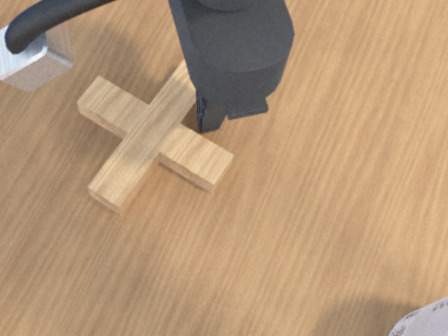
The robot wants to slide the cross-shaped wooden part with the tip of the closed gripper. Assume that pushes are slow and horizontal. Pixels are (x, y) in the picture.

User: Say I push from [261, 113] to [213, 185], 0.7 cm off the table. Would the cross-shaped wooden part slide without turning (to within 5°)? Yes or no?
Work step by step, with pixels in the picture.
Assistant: In the picture, it goes mostly down.
The center of mass is at [154, 133].
The push's line passes right of the center of mass.
Pushing down, right of the center of mass, turns it clockwise.
Answer: No
